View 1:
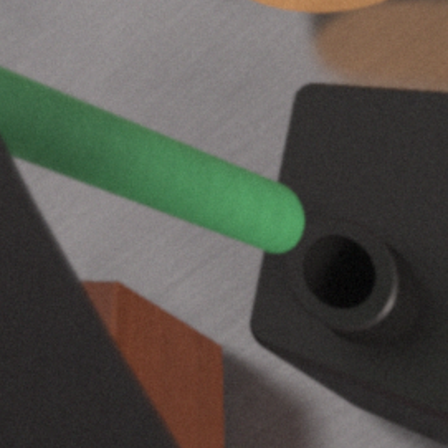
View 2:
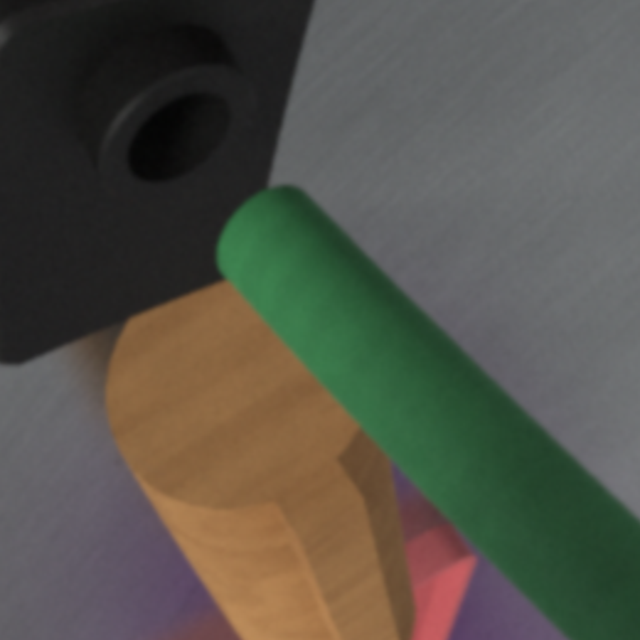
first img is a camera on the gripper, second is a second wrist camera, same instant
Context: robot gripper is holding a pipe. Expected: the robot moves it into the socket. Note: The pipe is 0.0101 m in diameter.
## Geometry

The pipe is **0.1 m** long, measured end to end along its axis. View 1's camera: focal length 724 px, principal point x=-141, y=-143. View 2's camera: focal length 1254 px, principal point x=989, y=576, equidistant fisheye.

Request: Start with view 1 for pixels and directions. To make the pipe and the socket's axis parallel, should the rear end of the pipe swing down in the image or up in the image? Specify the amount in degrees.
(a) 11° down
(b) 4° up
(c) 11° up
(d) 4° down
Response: c
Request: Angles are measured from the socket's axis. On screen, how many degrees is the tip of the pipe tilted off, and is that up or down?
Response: 11°, up
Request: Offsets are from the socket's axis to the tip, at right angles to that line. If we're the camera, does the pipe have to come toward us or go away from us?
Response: toward us
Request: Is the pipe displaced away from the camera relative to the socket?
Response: Yes
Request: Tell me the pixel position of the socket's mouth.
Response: x=337, y=270
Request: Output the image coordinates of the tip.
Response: x=271, y=216
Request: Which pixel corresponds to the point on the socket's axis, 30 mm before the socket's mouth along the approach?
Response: x=215, y=181
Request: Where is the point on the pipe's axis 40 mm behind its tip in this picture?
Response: x=70, y=136
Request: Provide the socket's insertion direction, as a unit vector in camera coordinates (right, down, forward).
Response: [0.76, 0.58, 0.29]
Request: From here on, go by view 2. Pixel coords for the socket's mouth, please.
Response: x=179, y=138
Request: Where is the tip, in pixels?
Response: x=265, y=234
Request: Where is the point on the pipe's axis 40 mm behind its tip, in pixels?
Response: x=559, y=536
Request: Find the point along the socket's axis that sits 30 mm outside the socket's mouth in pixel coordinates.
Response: x=335, y=389
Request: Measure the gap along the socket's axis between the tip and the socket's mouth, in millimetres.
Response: 11.7 mm
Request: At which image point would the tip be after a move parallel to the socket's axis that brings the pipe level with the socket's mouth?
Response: x=210, y=145
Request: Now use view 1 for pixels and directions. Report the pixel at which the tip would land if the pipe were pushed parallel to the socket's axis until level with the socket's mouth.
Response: x=316, y=248
